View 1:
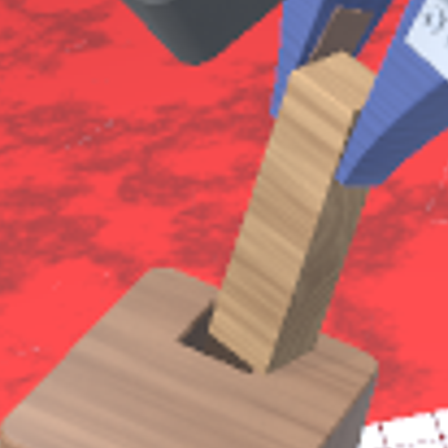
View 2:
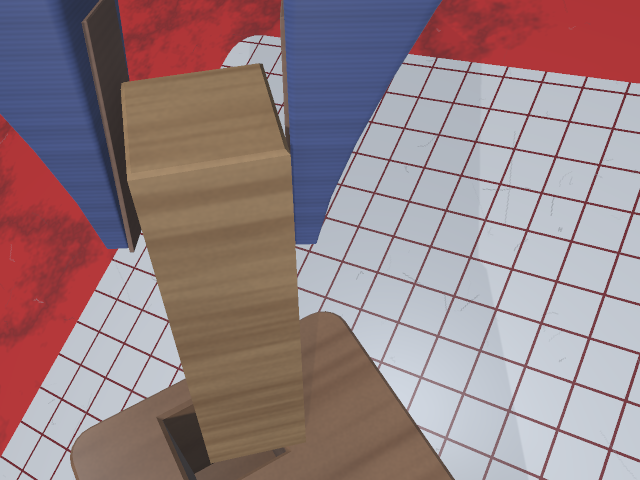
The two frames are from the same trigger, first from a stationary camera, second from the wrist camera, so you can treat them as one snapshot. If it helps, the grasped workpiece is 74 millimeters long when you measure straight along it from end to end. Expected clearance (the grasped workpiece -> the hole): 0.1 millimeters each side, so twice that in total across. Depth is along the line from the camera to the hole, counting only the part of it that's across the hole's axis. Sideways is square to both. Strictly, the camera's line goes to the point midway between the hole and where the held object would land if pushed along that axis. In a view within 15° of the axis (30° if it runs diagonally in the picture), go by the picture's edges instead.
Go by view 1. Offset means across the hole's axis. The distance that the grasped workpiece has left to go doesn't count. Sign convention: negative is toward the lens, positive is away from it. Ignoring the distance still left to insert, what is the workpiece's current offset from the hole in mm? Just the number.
-1.4

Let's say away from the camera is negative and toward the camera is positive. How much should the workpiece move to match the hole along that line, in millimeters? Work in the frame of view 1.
-1.4 mm

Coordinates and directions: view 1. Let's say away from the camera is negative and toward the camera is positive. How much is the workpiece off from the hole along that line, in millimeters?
+1.4 mm

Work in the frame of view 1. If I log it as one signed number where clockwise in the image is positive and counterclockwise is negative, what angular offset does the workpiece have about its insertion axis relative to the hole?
16°

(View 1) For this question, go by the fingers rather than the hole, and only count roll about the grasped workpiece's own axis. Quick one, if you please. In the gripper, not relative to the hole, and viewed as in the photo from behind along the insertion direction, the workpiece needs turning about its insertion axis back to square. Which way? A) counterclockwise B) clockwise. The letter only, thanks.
B

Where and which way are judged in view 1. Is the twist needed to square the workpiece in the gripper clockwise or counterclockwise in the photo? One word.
clockwise

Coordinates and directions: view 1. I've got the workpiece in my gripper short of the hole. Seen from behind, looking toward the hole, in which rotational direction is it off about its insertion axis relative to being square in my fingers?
Counter-clockwise

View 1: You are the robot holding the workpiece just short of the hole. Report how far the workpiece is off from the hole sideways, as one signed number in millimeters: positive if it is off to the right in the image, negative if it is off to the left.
+6.8 mm

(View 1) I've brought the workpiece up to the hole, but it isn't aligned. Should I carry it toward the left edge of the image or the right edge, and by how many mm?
The left edge, 6.8 mm

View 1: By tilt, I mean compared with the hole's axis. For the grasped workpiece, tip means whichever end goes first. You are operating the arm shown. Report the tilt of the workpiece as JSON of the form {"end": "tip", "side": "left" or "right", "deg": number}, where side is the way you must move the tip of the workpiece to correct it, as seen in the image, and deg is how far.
{"end": "tip", "side": "right", "deg": 5}
